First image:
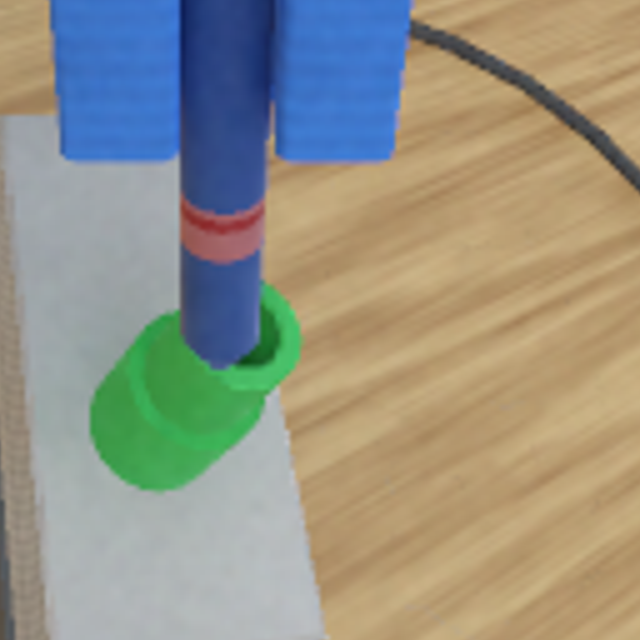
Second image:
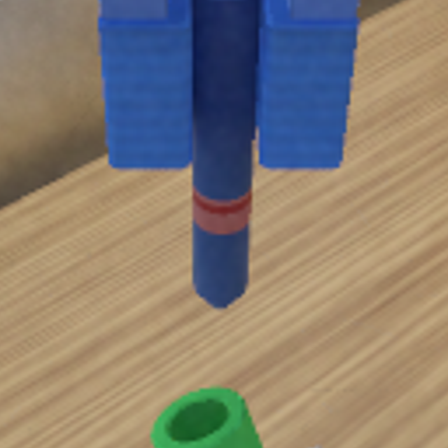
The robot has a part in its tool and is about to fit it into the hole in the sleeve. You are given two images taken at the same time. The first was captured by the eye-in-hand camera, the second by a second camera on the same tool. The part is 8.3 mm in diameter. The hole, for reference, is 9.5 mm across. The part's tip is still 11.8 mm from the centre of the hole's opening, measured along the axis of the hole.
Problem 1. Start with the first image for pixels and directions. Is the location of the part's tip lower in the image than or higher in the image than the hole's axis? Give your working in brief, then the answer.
Lower end at [219, 362], hole at [245, 329]
Gap along the axis ≈ 11.8 mm
Pushed straight in, it lands at [184, 398]
Its miss has a component of 77.5 px toward the bottom of the picture
Scale that way ≈ 8.07 px/mm
Offset = 77.5 / 8.07 = 9.6 mm
So: Lower

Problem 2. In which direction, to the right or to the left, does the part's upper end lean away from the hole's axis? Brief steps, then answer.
Lower end at [219, 362]
30 mm back along its center line: [223, 147]
If it were straight, that would be at [335, 243]
The difference has a component of 95.2 px to the left
At about 10.3 px/mm, that's 95.2 / 10.3 = 9.2 mm
Its upper end leans asin(9.2 / 30) = 18° that way, so its lower end points to the right
So: Left

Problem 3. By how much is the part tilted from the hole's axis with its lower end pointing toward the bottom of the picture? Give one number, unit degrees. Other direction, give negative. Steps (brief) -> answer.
Lower end at [219, 362]
30 mm back along its center line: [223, 147]
If it were straight, that would be at [335, 243]
The difference has a component of 95.6 px toward the top of the picture
At about 9.63 px/mm, that's 95.6 / 9.63 = 9.9 mm
Its upper end leans asin(9.9 / 30) = 19° that way, so its lower end points toward the bottom of the picture
So: +19

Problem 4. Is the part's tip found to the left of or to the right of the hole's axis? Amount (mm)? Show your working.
Lower end at [219, 362], hole at [245, 329]
Gap along the axis ≈ 11.8 mm
Pushed straight in, it lands at [184, 398]
Its miss has a component of 62.5 px to the left
Scale that way ≈ 8.08 px/mm
Offset = 62.5 / 8.08 = 7.7 mm
So: Left, 7.7 mm
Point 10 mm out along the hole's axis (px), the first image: [276, 296]
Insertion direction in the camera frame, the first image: [-0.33, 0.51, 0.80]
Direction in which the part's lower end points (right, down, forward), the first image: [0.00, 0.79, 0.62]
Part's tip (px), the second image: [219, 304]
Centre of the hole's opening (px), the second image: [197, 418]
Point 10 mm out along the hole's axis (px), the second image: [175, 363]
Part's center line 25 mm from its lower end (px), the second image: [222, 182]
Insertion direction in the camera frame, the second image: [0.33, 0.89, 0.31]
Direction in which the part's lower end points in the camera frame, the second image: [0.00, 0.79, 0.62]
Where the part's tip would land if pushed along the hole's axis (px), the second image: [243, 367]

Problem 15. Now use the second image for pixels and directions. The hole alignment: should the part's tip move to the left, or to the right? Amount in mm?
Left, 9.5 mm

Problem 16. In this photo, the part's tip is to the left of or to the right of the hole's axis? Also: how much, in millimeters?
Right, 9.5 mm

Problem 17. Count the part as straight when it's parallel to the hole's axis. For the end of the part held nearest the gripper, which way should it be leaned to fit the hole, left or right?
left
